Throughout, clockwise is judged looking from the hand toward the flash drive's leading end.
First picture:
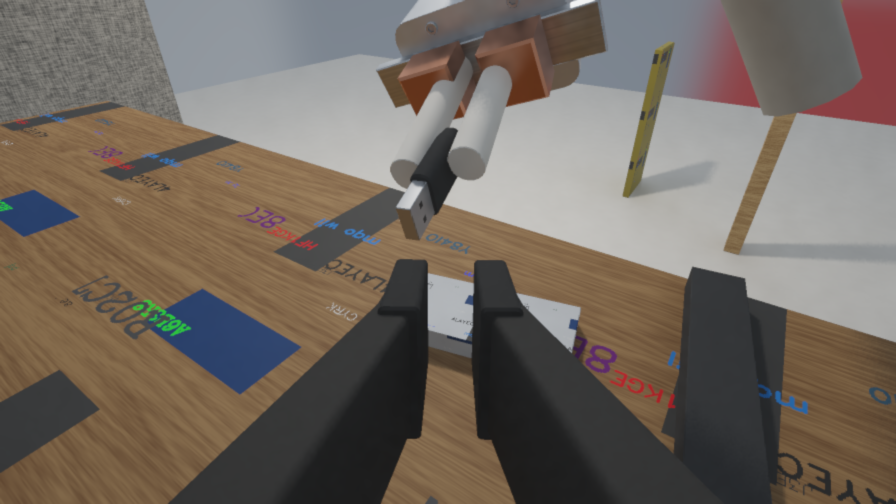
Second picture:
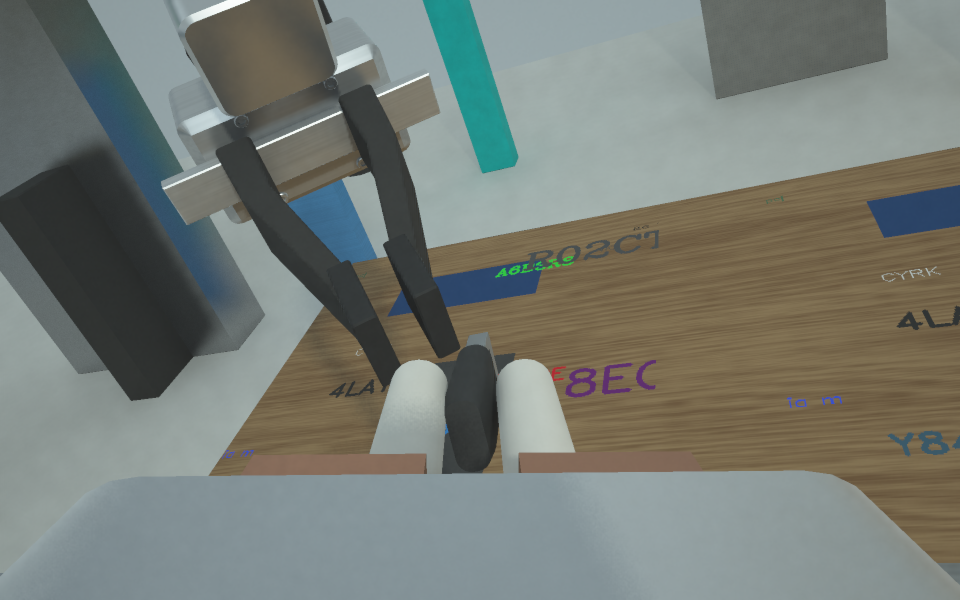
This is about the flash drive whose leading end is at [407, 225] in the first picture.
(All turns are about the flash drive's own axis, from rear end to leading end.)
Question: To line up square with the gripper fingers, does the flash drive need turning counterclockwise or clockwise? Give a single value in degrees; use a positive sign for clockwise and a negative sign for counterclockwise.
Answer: 13.0
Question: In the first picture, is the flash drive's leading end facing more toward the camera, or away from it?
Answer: toward
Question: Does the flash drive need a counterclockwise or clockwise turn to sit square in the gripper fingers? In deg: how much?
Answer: 13.0 degrees clockwise
